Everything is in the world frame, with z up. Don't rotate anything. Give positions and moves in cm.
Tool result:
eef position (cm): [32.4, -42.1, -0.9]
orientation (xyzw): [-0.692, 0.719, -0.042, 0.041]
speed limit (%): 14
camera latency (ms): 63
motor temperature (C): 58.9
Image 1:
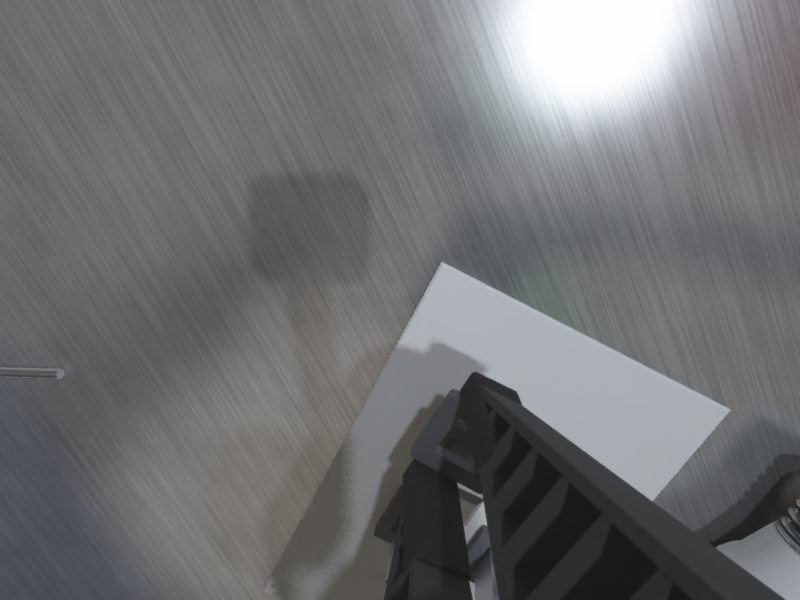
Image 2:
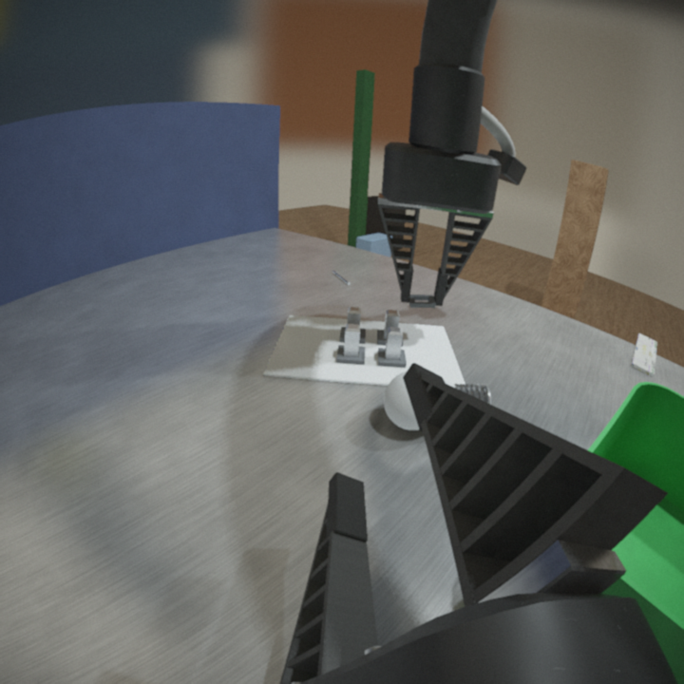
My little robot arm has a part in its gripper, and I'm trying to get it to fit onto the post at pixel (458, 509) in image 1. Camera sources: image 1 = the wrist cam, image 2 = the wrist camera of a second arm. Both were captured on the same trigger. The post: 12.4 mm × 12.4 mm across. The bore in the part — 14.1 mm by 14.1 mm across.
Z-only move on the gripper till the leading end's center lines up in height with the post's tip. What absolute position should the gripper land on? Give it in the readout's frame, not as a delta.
[32.4, -42.1, -1.5]
